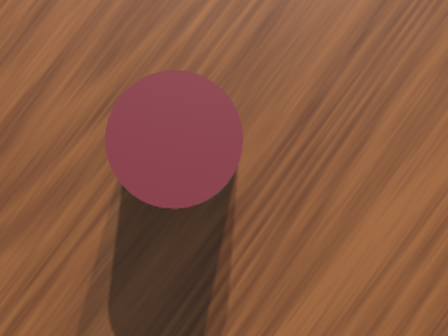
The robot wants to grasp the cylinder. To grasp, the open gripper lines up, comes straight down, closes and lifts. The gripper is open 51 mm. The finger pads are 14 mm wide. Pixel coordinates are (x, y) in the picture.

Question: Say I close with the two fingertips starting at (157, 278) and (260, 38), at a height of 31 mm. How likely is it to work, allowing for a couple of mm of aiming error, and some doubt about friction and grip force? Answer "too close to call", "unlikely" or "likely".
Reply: likely
